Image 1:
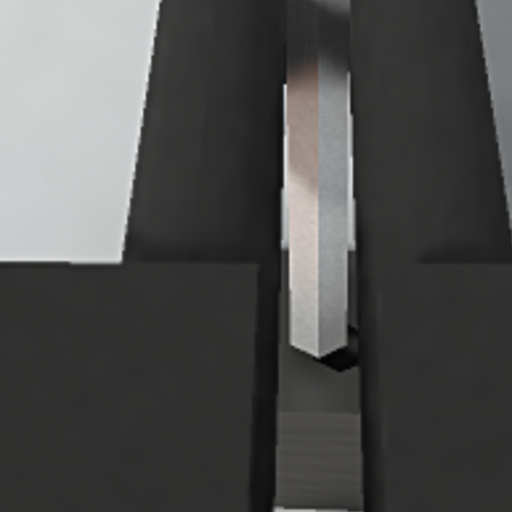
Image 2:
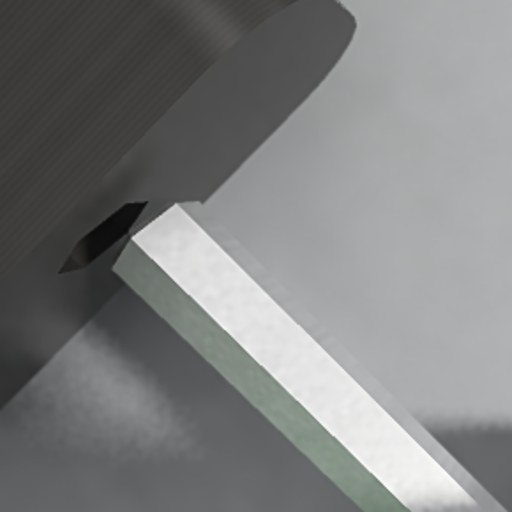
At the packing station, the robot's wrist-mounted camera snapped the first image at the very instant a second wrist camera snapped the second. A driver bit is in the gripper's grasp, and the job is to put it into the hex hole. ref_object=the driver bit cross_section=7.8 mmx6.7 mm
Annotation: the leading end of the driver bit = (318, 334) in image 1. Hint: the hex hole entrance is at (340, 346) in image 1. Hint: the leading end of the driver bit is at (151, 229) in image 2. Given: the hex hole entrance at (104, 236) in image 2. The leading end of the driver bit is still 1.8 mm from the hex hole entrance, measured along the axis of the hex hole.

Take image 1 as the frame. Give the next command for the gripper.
Swing the driver bit's tail end 3 deg away from the camera, pivoting on its tip. Twist it 3 deg clockwise, as seen from its tail end. Move the driver bit 2.7 mm right. Then push it straight in.
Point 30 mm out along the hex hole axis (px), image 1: (338, 156)
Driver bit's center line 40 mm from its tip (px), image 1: (317, 81)
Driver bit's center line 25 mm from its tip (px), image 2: (401, 475)
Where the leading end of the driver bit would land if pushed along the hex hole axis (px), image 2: (130, 210)
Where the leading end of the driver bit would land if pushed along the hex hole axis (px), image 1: (318, 345)
